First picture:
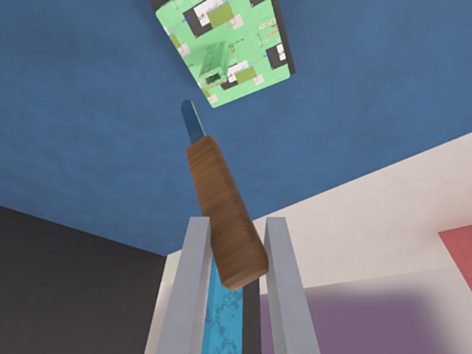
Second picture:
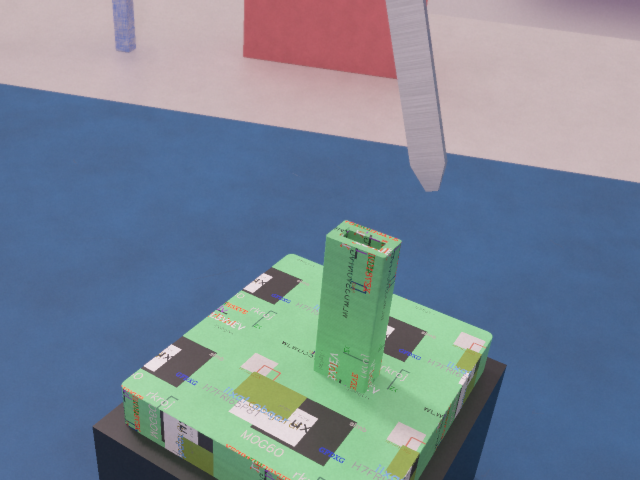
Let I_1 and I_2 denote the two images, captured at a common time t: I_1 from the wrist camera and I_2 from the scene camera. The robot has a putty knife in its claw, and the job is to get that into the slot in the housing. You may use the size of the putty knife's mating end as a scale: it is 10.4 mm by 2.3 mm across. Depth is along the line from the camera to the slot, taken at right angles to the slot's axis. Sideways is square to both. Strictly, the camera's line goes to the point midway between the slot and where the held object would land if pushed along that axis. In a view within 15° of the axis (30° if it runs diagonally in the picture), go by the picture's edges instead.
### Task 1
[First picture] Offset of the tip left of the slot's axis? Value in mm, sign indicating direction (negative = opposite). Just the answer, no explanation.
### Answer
16.7
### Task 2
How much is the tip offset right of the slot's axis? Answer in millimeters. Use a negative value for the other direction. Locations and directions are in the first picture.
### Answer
-16.7
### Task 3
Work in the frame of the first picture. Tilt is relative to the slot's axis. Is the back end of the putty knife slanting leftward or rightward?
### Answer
It slants rightward.
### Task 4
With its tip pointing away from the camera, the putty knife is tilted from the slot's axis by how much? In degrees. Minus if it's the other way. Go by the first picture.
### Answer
11.8
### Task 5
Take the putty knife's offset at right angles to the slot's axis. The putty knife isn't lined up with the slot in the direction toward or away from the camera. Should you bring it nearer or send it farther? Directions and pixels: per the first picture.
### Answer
Nearer
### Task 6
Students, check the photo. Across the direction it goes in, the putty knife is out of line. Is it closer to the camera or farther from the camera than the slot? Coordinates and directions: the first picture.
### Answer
Farther
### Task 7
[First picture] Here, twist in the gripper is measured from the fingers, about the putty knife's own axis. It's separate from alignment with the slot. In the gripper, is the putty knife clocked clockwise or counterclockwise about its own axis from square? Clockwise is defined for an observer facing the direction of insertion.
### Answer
Counterclockwise
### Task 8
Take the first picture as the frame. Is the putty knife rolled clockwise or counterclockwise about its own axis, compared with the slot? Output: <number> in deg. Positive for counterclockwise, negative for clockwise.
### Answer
4.0
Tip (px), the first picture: (184, 101)
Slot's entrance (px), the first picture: (212, 79)
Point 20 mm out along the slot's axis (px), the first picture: (210, 91)
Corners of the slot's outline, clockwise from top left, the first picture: (204, 79), (218, 72), (221, 78), (207, 84)
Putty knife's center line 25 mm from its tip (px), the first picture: (190, 117)
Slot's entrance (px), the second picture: (364, 238)
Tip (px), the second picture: (432, 190)
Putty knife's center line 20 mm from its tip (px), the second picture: (422, 121)
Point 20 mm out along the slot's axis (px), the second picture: (371, 182)
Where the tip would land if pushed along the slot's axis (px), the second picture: (419, 264)
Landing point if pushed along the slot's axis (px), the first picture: (190, 85)
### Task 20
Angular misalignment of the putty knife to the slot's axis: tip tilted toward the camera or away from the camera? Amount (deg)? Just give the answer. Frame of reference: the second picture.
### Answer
12.5° toward
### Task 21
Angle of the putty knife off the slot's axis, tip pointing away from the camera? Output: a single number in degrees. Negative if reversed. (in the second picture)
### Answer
-12.5
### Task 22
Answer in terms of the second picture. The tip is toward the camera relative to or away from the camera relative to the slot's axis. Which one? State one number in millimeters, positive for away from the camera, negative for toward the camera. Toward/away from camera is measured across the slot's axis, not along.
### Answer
-10.6
